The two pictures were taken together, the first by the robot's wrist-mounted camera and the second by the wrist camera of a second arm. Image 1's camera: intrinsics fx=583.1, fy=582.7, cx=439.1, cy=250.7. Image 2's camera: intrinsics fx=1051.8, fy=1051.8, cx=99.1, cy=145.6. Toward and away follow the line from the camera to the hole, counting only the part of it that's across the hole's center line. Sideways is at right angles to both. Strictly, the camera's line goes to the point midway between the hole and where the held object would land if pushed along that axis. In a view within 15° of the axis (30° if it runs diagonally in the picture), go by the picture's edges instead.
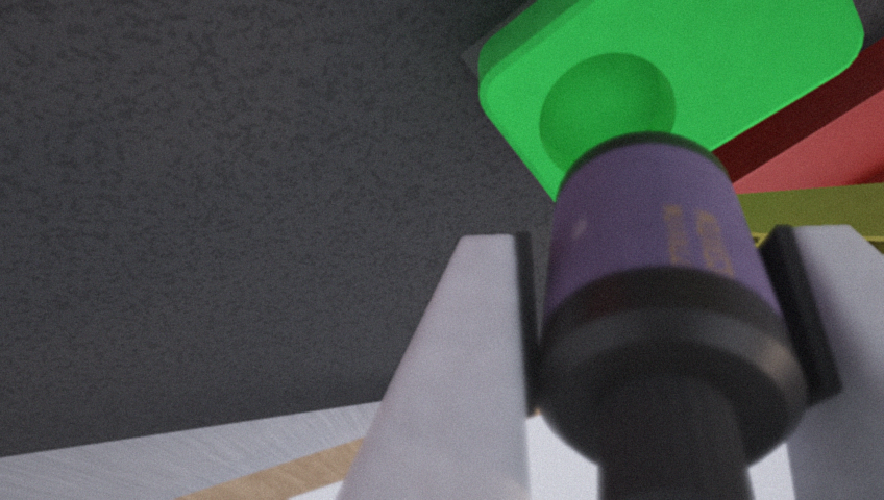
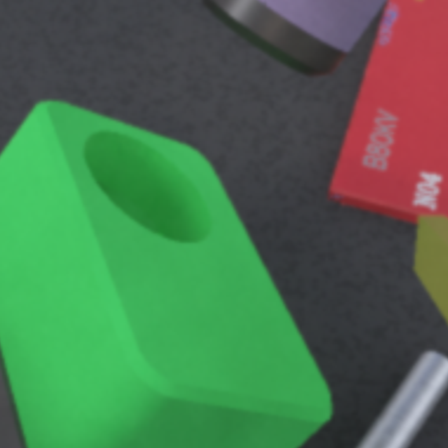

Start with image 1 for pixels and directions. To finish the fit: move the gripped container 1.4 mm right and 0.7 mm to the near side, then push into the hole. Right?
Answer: No. Swing the gripped container's tail end 9.9° right, pivoting on its leading end. Then make that move, and guide it straight in.
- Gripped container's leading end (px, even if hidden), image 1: (639,202)
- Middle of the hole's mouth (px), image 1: (606,121)
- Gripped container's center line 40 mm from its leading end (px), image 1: (662,404)
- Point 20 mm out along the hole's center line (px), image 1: (628,161)
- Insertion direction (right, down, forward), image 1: [0.05, -0.54, 0.84]
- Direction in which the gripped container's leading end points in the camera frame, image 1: [0.21, -0.58, 0.79]
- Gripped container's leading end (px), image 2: (258,37)
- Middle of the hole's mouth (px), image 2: (148,185)
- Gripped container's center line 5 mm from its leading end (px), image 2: (276,11)
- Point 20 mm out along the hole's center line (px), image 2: (217,101)
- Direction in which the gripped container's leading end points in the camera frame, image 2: [-0.53, 0.80, 0.30]
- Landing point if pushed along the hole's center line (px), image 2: (143,178)
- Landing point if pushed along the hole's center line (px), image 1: (601,127)
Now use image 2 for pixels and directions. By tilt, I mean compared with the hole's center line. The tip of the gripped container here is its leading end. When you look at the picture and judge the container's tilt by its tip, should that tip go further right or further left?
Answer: The tip should go further left.
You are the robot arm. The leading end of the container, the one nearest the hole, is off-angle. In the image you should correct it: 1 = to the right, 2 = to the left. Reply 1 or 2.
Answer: 2
